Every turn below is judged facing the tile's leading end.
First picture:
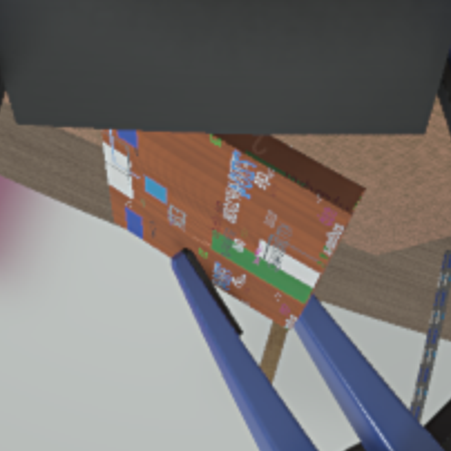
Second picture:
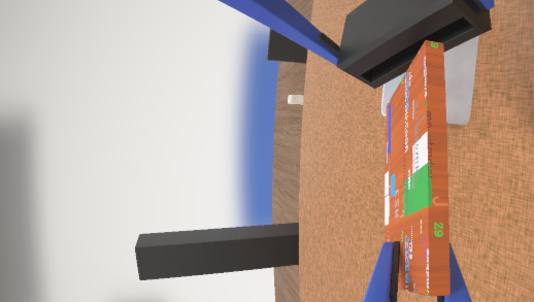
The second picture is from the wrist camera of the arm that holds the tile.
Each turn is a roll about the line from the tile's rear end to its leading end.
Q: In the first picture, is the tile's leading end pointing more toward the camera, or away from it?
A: Toward
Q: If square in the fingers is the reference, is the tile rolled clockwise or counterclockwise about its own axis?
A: Counterclockwise
